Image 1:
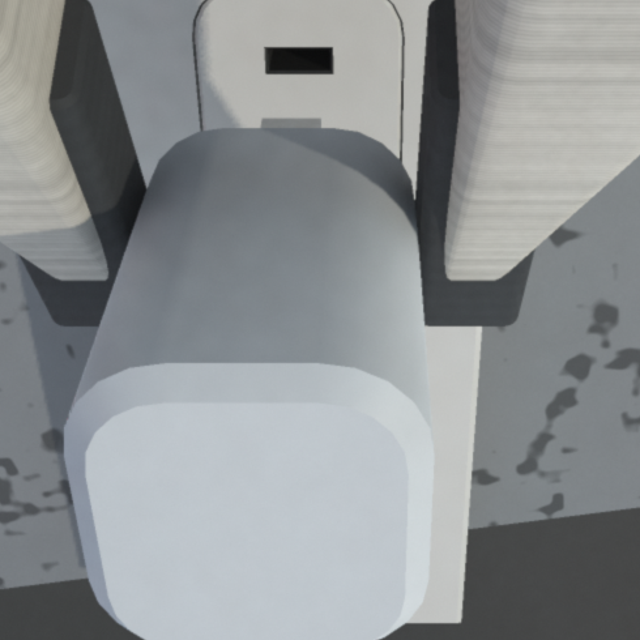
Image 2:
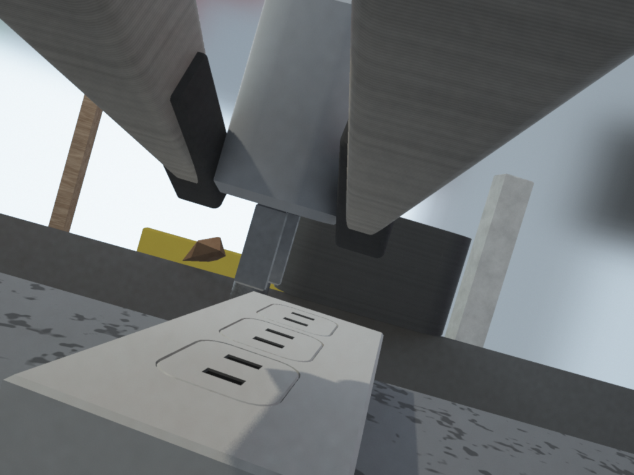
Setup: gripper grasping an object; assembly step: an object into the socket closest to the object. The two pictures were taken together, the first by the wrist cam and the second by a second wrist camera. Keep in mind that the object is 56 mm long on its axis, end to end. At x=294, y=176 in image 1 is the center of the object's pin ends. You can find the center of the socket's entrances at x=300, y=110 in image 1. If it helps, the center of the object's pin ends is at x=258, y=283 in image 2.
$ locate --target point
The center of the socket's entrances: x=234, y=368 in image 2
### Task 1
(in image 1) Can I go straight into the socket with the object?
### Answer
Yes. It's lined up and straight, so guide it straight in.
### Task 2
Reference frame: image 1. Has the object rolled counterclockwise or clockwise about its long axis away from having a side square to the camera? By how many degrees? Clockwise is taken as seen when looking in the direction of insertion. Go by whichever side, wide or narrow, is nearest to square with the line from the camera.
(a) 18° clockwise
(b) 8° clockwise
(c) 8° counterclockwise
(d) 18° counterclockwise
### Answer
c
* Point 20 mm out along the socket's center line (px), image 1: x=292, y=183
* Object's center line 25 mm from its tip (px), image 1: x=280, y=298
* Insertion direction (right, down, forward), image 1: [0.00, -0.57, 0.82]
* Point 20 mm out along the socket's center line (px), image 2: x=260, y=277
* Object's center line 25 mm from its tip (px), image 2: x=292, y=167
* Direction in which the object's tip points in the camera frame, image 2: [-0.28, 0.96, 0.04]
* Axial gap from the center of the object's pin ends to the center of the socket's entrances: 18 mm
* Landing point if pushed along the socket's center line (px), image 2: x=233, y=368
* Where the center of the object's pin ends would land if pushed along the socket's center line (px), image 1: x=301, y=109
